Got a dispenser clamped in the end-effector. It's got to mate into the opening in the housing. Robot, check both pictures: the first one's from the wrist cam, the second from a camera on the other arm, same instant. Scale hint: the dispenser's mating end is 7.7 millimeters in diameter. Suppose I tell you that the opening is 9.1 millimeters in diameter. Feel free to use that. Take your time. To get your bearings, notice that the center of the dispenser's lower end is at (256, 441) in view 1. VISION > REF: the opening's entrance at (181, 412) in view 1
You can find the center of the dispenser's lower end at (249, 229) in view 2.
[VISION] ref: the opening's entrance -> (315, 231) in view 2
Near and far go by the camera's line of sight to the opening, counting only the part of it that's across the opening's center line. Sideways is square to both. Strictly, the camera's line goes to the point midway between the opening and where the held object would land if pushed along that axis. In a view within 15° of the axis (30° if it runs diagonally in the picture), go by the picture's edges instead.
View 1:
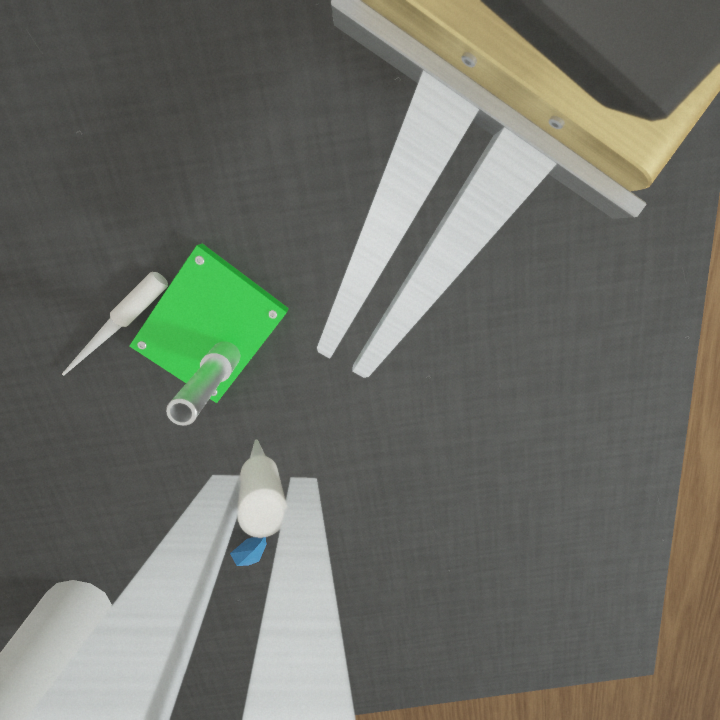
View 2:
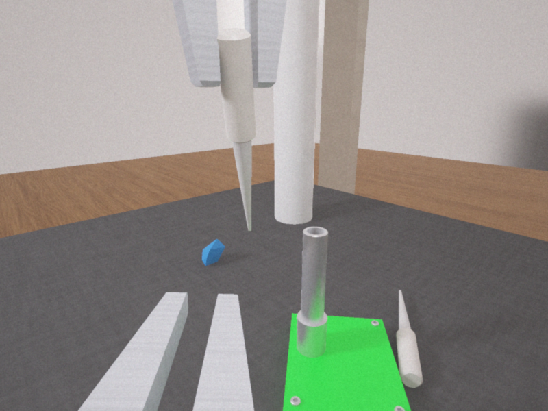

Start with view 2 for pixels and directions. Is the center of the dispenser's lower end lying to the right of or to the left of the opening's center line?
Left
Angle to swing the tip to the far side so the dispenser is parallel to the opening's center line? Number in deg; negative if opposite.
-23
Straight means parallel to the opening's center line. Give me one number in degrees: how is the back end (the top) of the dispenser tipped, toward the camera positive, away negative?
+23°
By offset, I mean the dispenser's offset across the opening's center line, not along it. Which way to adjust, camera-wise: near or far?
Far.
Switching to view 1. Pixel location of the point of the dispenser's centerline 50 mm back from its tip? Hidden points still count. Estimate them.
(259, 472)
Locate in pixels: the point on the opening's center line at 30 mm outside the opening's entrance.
(150, 452)
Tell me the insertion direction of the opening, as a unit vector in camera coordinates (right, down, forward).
[-0.03, -0.35, 0.94]
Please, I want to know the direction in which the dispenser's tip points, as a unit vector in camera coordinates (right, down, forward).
[-0.25, -0.01, 0.97]
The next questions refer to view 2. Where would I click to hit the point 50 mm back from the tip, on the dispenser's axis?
(241, 138)
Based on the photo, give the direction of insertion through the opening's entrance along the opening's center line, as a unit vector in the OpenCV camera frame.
[0.00, 0.95, 0.31]
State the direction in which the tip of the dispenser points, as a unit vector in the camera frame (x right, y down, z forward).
[0.01, 0.75, 0.66]
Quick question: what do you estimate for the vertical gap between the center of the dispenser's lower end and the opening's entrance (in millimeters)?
3.5 mm
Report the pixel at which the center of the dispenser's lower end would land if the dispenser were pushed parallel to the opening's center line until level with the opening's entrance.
(250, 236)
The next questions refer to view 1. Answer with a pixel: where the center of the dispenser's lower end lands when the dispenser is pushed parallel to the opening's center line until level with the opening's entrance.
(257, 437)
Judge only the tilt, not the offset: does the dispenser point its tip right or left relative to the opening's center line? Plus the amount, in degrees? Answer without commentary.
Left, 1 deg
